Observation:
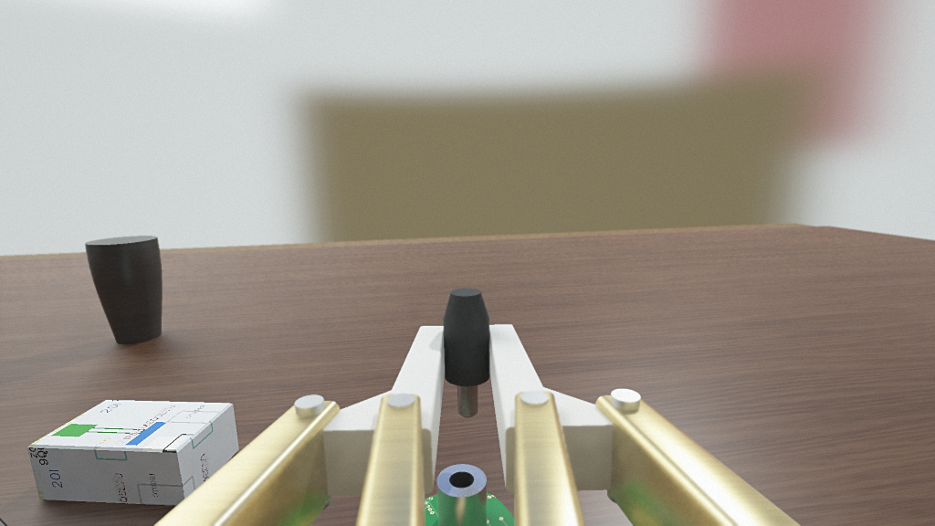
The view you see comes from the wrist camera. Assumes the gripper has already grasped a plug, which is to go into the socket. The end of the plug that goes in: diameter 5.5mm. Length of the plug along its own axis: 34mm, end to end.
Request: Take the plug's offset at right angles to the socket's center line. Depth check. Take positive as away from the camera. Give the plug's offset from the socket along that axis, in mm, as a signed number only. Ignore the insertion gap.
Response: +11.4
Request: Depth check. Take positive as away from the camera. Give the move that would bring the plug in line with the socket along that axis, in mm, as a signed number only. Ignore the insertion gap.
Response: -11.4
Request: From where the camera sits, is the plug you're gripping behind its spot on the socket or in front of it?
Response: Behind
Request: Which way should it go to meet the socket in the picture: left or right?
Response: Left
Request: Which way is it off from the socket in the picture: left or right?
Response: Right
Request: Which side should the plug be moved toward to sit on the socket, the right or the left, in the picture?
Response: left
